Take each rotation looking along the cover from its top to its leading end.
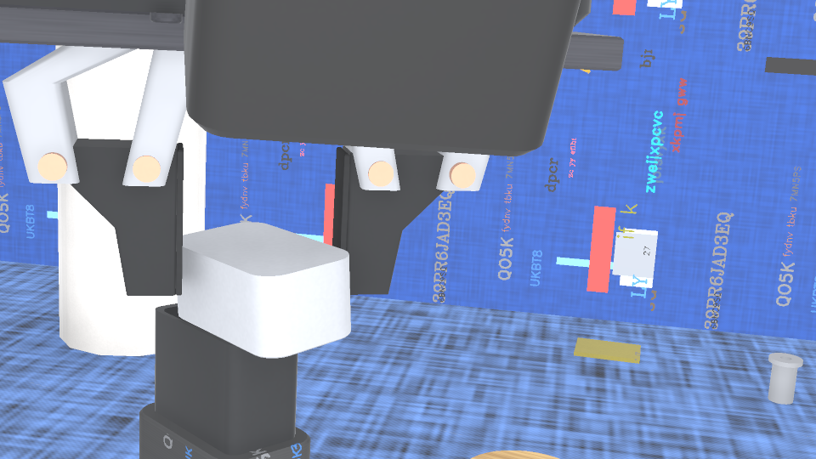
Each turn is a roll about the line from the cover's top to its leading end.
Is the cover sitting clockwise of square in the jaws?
no
